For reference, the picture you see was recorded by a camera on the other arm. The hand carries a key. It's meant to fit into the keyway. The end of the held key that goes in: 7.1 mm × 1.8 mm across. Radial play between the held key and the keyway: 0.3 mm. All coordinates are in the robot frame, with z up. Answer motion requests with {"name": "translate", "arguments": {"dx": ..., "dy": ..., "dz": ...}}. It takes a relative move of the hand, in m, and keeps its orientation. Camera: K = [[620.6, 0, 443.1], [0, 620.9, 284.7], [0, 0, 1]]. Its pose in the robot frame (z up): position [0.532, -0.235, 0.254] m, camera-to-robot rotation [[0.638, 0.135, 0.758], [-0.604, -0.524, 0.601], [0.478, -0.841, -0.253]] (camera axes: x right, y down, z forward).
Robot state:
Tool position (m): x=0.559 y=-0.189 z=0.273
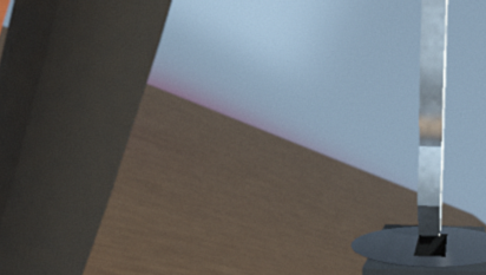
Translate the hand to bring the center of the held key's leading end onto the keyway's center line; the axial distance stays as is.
{"name": "translate", "arguments": {"dx": -0.002, "dy": -0.003, "dz": 0.000}}
